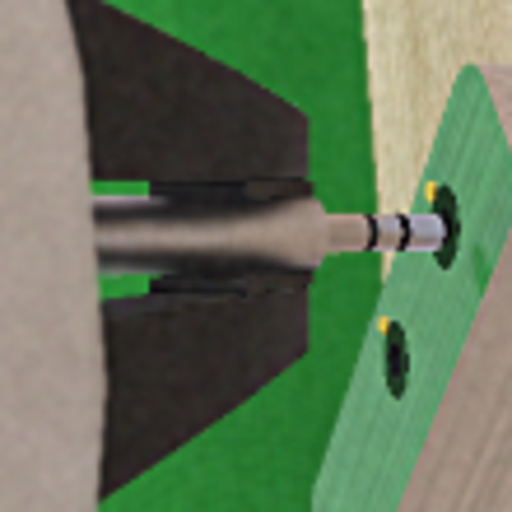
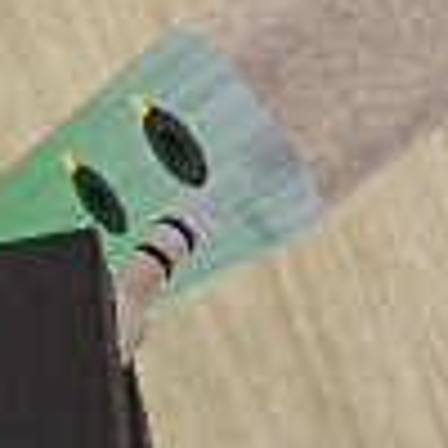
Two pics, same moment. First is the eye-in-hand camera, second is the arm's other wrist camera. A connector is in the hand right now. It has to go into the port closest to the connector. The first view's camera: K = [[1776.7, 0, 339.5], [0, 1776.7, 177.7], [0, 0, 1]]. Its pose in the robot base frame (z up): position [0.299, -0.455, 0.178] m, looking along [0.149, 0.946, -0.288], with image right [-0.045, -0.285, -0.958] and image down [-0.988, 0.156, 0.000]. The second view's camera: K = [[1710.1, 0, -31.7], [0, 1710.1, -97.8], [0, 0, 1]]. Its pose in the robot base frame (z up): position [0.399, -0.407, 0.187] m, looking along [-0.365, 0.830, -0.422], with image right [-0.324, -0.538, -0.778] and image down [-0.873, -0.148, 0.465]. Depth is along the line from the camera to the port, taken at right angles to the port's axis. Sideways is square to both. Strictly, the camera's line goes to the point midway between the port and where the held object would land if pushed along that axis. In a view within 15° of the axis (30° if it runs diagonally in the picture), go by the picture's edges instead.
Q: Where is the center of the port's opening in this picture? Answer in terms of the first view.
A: (444, 226)

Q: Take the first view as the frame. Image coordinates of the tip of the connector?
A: (437, 231)

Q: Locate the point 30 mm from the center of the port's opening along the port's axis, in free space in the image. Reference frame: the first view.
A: (138, 229)

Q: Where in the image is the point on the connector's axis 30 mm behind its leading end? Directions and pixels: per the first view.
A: (145, 235)

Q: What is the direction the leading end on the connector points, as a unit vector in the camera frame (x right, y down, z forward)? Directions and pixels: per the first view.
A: [0.84, 0.01, 0.54]

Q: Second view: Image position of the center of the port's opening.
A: (175, 147)

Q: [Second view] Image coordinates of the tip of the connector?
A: (202, 201)

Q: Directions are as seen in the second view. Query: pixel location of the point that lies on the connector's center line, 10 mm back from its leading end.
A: (139, 278)

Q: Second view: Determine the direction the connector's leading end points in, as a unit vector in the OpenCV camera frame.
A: [0.59, -0.52, 0.62]

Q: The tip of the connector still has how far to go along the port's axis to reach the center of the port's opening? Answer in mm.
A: 3.3 mm

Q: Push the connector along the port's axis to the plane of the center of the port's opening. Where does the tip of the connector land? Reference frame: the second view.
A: (230, 181)

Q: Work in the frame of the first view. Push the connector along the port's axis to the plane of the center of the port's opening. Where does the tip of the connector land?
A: (470, 231)

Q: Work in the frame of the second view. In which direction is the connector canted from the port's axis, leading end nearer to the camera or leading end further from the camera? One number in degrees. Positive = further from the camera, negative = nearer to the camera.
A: 11

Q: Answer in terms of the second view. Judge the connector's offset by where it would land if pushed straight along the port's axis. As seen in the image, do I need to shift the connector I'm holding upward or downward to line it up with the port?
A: upward

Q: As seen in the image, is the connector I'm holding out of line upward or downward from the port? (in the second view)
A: downward

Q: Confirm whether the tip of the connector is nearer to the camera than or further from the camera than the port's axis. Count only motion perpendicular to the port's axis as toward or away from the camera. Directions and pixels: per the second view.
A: Nearer

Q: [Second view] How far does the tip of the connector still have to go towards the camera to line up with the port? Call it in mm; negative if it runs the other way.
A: -4.7

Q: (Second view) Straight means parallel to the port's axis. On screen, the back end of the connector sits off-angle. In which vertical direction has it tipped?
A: Down
